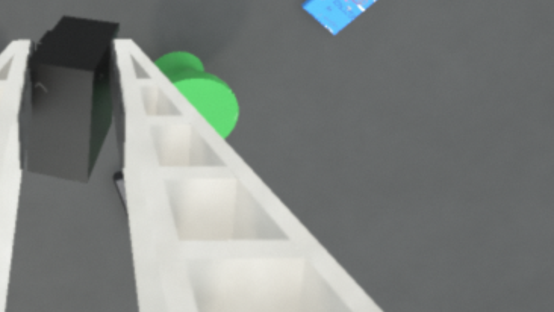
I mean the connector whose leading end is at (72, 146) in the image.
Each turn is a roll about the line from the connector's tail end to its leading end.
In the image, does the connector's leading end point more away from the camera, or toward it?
Away

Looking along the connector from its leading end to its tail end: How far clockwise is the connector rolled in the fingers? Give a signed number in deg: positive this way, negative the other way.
-15

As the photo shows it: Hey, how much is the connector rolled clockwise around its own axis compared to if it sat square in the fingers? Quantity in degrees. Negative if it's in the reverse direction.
15

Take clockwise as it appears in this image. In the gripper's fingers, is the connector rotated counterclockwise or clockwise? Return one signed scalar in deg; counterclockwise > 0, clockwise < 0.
-15
